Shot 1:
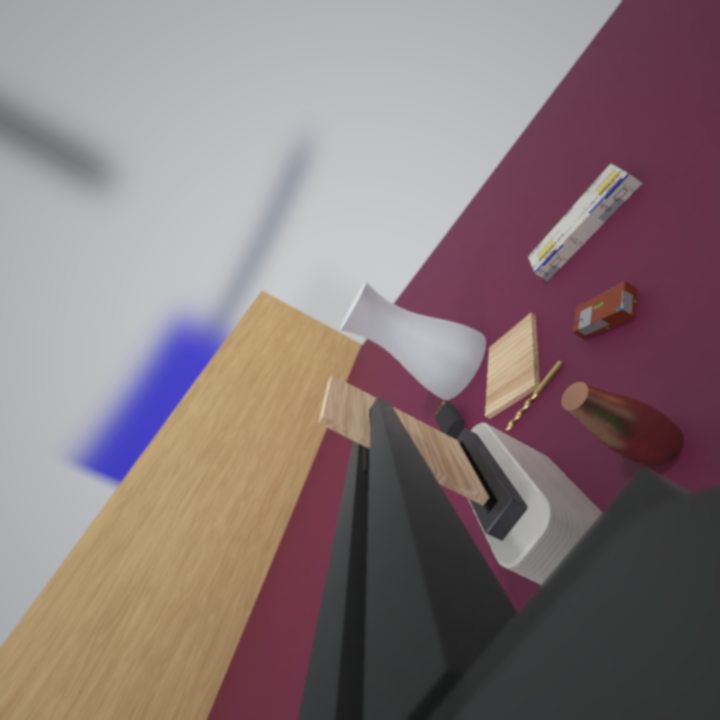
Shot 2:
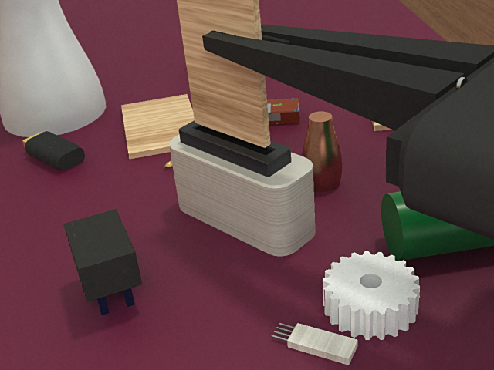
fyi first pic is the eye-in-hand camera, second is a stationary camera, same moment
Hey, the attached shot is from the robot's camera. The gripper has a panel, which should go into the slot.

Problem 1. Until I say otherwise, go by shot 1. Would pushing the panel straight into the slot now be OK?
Yes. It's lined up and straight, so slide it straight in.
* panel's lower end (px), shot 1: (468, 468)
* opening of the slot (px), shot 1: (473, 471)
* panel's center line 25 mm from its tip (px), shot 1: (421, 444)
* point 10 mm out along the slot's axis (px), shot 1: (454, 462)
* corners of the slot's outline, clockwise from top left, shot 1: (461, 441), (496, 501), (488, 512), (455, 450)
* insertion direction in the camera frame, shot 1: [0.87, 0.47, 0.13]
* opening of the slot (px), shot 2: (232, 137)
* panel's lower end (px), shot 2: (231, 133)
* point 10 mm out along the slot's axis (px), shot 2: (230, 120)
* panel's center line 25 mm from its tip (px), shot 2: (225, 87)
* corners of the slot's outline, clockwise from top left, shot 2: (193, 127), (201, 122), (274, 149), (266, 154)
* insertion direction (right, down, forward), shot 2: [0.09, 0.84, 0.53]
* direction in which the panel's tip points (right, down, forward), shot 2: [0.09, 0.84, 0.53]
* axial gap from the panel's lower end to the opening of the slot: 2.4 mm
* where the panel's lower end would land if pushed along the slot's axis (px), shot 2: (231, 137)
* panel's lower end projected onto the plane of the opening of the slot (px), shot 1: (472, 471)
